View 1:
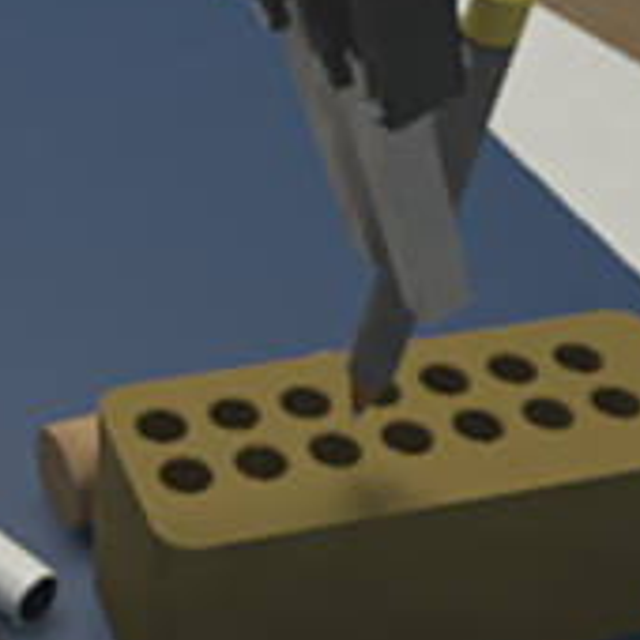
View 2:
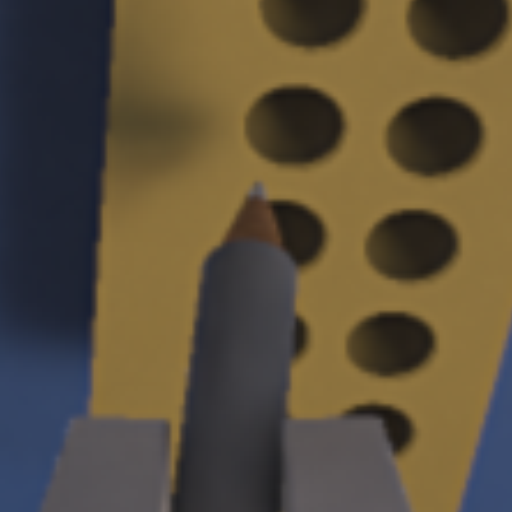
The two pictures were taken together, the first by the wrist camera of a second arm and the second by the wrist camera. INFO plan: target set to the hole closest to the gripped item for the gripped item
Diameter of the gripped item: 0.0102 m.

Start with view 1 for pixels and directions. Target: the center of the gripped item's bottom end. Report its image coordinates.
[352, 421]
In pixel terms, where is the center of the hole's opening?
[335, 448]
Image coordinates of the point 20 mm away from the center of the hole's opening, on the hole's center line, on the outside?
[349, 373]
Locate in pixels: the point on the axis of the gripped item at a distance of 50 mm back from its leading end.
[424, 219]
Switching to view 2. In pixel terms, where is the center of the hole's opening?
[293, 129]
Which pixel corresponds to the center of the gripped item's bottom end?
[258, 184]
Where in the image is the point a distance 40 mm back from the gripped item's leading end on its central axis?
[229, 472]
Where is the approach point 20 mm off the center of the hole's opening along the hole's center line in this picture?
[300, 238]
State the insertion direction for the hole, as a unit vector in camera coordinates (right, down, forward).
[0.00, -0.56, 0.83]
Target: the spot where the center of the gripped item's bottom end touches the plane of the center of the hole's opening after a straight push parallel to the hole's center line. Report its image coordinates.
[256, 128]
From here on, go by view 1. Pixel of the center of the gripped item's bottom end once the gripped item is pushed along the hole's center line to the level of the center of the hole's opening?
[345, 461]
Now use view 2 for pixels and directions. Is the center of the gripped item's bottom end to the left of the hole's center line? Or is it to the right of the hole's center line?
left
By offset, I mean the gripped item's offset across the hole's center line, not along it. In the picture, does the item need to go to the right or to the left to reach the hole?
It needs to go to the right.
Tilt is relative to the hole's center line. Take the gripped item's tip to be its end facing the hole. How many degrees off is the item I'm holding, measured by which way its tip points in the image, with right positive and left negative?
5°
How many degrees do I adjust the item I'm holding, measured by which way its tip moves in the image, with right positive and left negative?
-5°
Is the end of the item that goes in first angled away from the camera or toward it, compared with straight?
toward
